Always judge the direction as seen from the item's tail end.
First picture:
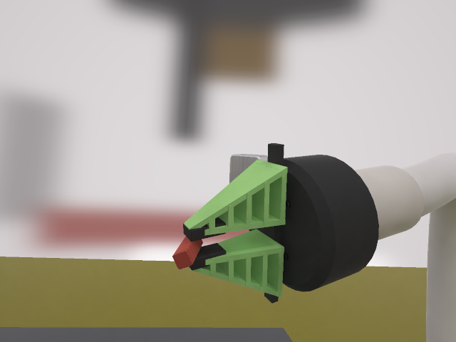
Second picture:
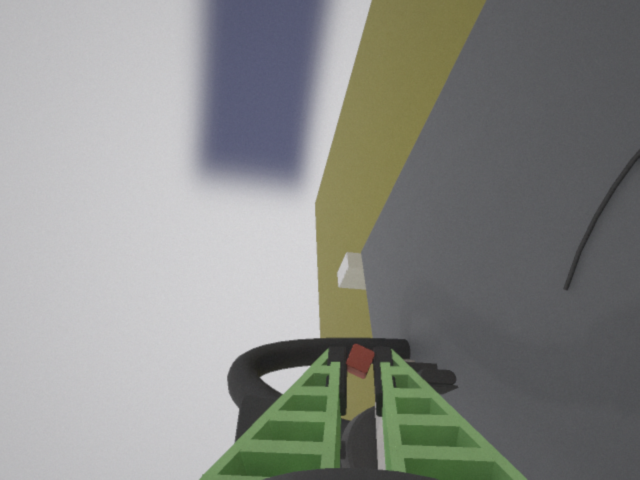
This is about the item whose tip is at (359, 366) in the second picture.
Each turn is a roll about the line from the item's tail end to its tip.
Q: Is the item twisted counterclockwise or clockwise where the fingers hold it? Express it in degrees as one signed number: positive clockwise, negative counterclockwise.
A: 23
